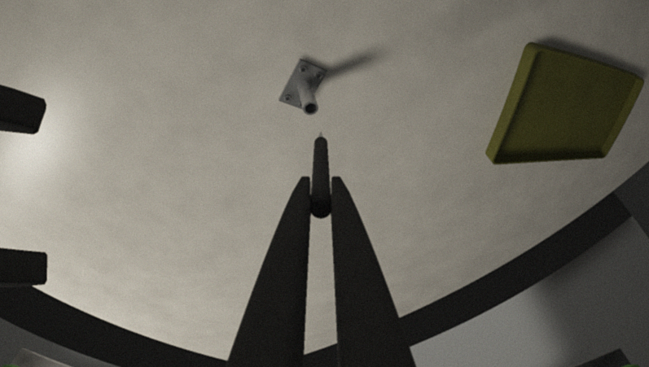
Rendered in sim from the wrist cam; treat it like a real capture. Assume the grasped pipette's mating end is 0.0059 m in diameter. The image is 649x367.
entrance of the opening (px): (310, 108)
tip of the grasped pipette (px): (320, 132)
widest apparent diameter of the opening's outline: 12 px
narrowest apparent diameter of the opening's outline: 10 px
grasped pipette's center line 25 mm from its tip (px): (320, 144)
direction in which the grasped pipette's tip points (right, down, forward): [0.00, -0.42, 0.91]
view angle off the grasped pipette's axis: 16°
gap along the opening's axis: 28.2 mm
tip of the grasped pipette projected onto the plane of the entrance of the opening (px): (314, 110)
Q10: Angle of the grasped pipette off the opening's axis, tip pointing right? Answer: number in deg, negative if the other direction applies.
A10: +5
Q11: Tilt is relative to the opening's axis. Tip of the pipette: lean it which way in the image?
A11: Left
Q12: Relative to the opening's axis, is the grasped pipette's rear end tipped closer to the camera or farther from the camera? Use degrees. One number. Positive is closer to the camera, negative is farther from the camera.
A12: +21
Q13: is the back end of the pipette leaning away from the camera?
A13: no
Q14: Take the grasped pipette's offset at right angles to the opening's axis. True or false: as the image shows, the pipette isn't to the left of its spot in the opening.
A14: True
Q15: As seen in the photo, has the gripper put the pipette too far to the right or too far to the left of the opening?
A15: It has put it too far to the right.
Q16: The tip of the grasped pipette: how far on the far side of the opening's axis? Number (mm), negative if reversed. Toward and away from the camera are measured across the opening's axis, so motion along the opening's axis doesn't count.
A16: +2.0
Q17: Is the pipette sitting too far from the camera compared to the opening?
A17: Yes
